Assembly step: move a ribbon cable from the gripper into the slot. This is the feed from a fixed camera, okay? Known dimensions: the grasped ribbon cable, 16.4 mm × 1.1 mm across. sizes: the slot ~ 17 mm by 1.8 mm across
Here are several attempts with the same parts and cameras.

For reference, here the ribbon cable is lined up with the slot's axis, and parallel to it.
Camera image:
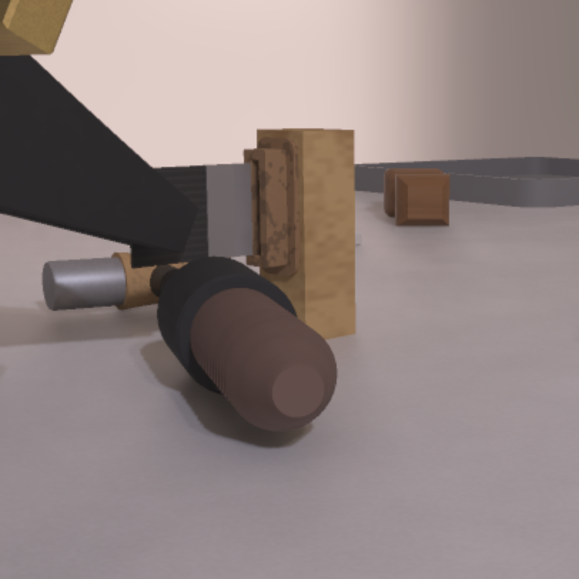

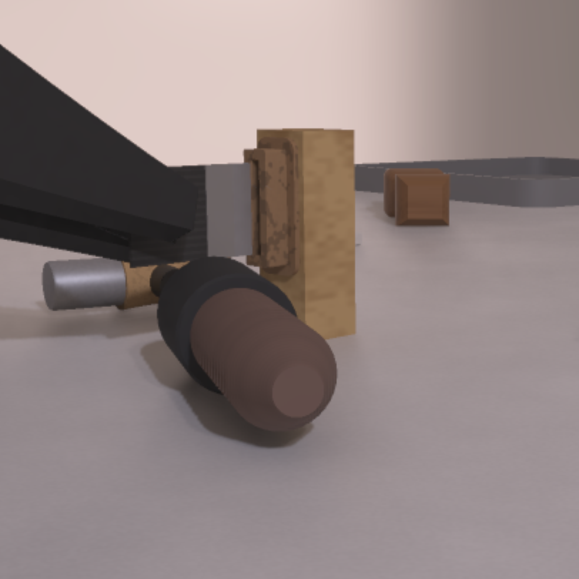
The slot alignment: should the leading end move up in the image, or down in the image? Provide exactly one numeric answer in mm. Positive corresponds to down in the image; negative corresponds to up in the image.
0
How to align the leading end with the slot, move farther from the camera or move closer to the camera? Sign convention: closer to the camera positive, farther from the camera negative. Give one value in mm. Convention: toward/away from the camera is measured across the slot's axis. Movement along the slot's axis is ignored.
0
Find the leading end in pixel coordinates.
[249, 209]

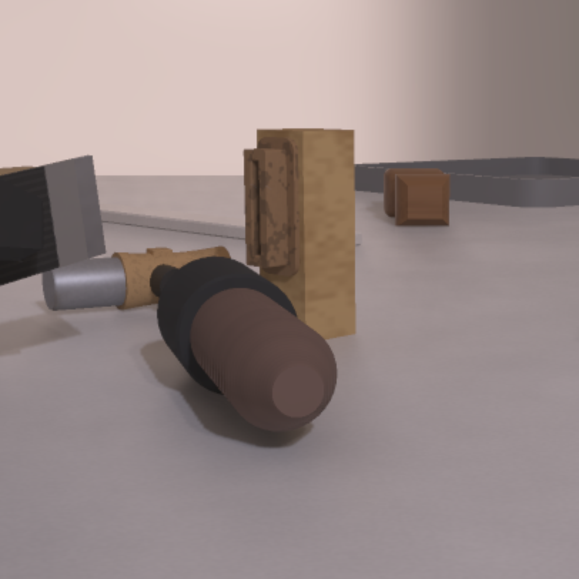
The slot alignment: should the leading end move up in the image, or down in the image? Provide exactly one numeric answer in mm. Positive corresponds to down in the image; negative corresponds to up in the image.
3
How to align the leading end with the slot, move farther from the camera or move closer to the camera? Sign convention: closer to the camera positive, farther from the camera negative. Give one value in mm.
4
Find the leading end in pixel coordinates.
[96, 204]

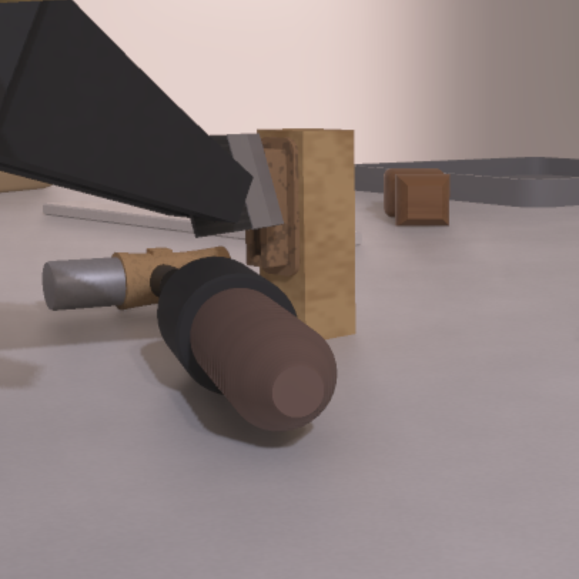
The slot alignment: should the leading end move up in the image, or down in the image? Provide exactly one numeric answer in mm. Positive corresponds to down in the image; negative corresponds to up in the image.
5
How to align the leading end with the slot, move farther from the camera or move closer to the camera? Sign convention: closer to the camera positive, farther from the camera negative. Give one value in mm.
-6
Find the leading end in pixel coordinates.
[268, 179]
